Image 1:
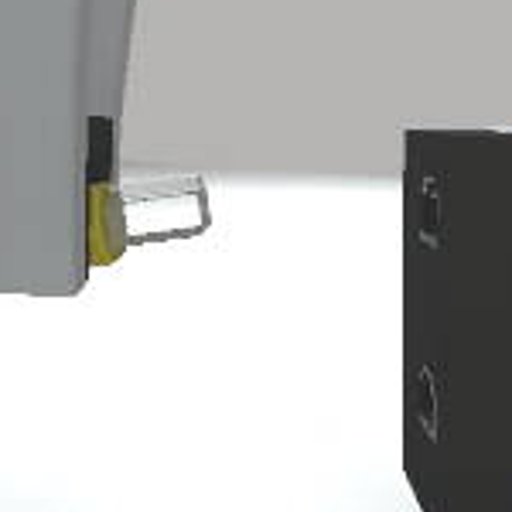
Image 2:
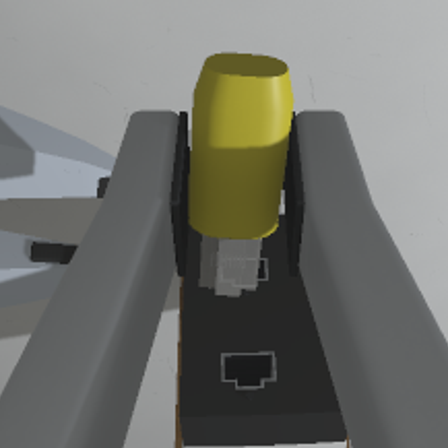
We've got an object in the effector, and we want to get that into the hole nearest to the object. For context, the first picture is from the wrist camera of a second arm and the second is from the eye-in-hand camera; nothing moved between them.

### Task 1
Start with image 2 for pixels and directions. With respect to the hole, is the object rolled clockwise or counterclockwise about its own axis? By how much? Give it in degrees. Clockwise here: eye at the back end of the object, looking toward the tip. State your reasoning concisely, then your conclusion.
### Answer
Across its tip, its midline runs from (199, 277) to (255, 280)
Matched to the hole, that would run from (199, 277) to (255, 279)
So it's rolled about 2° clockwise
Answer: clockwise, 2 deg
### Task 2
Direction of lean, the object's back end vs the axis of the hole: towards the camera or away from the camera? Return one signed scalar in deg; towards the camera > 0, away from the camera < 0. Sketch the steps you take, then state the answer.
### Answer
If it were straight, the object would be seen about 41° from end-on
It's seen about 49° from end-on
Its back end leans 49 - 41 = 8° away from the camera, so its tip points towards the camera
Answer: -8
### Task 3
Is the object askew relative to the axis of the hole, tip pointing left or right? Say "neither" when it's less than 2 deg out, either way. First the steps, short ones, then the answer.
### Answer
Tip at (227, 278)
30 mm back along its center line: (238, 155)
If it were straight, that would be at (225, 168)
The difference has a component of 12.6 px right
At about 5.52 px/mm, that's 12.6 / 5.52 = 2.3 mm
Its back end leans asin(2.3 / 30) = 4° that way, so its tip points left
Answer: left
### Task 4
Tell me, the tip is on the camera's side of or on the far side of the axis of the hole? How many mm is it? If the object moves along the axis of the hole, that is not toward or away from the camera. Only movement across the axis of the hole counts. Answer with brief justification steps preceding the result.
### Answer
Image 2: tip at (227, 278), hole at (248, 367)
Image 1: tip at (204, 209), hole at (429, 216)
Let g be the gap along the axis, d the offset away from image 2's camera, and s the offset to the right in image 2
s ≈ -4.8 mm
In image 2 it looks 18.4 mm out along the axis: 0.55 g + 0.83 d + 0.02 s = 18.4
In image 1 it looks 35.3 mm out along the axis: 0.98 g + 0.03 d + 0.2 s = 35.3
Solving: g = 37.1 mm, d = -2.3 mm
Answer: camera's side, 2.3 mm
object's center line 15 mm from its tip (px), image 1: (114, 222)
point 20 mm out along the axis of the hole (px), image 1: (310, 218)
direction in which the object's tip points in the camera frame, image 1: [0.98, -0.14, 0.13]
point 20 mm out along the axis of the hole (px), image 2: (249, 319)
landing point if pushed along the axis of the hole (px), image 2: (229, 374)
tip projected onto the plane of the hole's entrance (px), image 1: (435, 207)
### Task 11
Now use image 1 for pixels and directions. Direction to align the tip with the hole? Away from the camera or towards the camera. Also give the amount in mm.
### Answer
away, 5.1 mm
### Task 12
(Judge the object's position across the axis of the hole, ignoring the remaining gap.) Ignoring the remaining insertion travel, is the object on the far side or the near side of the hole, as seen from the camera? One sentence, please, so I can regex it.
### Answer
It is on the near side.
